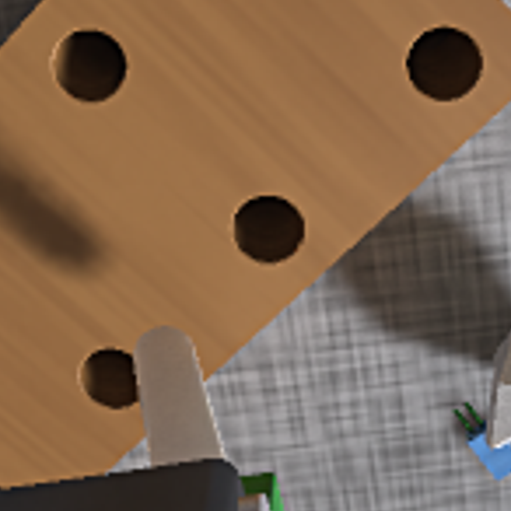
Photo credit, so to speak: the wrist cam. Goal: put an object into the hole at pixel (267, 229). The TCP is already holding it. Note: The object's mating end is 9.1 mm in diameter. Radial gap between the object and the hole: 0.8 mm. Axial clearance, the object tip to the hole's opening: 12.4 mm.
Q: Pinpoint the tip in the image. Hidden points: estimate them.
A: (163, 352)

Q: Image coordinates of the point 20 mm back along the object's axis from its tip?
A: (176, 411)

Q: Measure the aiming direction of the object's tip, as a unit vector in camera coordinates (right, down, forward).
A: [-0.22, -0.34, 0.92]

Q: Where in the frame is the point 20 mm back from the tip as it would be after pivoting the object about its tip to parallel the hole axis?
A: (145, 422)

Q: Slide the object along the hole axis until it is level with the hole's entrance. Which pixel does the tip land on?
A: (172, 316)

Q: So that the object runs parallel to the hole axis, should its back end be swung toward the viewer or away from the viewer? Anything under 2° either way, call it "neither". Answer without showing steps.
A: Away

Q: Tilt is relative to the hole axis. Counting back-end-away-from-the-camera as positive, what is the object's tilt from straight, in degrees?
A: -6 degrees

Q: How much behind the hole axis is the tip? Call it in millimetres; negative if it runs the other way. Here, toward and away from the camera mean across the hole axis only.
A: 17.2

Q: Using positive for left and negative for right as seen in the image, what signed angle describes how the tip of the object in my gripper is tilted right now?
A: 11°

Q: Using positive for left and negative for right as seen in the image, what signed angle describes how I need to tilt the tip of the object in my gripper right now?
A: -11°

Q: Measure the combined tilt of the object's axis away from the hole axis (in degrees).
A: 13°
